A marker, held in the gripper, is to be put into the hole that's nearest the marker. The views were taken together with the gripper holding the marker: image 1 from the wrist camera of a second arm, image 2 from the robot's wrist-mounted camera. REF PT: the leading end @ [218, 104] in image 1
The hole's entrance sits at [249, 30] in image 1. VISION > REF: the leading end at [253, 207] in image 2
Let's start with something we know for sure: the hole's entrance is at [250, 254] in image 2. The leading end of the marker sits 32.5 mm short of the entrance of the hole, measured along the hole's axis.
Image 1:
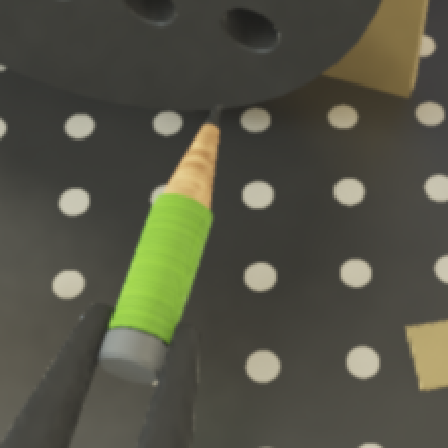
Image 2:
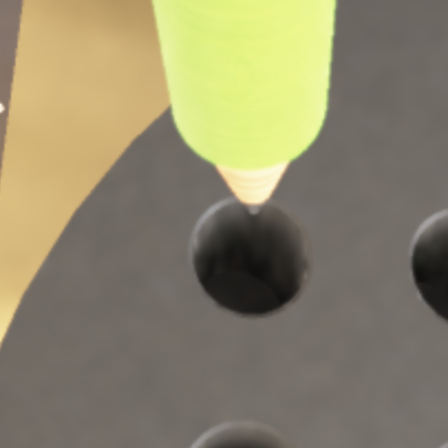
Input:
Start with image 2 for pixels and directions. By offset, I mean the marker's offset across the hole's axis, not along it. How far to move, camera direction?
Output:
4 mm away from the camera.

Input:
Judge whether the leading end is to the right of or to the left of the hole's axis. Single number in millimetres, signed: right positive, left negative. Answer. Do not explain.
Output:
-1

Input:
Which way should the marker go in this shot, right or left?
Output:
It should go right.

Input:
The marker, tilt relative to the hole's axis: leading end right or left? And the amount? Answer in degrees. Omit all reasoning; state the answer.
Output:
Right, 5°

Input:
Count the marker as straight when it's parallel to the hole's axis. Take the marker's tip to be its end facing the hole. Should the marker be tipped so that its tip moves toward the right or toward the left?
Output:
Its tip should move toward the left.

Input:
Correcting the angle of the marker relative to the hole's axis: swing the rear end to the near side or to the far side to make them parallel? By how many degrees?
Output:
Far side, 1°

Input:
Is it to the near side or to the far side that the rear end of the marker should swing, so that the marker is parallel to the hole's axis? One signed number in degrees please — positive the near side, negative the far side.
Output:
-1
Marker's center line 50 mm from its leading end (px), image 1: [170, 246]
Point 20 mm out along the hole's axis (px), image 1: [228, 78]
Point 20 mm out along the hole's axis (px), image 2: [261, 214]
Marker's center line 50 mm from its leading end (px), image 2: [246, 51]
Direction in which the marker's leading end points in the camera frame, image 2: [0.07, 0.51, 0.86]
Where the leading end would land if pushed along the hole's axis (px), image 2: [238, 274]
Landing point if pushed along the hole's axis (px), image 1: [255, 25]

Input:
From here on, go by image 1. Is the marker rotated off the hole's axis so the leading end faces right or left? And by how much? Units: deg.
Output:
Left, 5°

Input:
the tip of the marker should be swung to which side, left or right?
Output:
right

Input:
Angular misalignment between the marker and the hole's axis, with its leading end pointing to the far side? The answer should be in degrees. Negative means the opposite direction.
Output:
2

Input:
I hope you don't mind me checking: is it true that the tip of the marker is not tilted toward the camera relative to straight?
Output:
Yes
